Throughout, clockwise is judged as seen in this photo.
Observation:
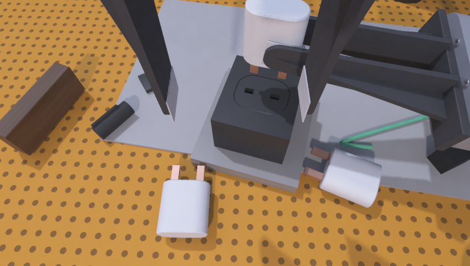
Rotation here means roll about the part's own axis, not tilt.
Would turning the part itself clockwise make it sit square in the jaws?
no

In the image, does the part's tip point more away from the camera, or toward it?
away
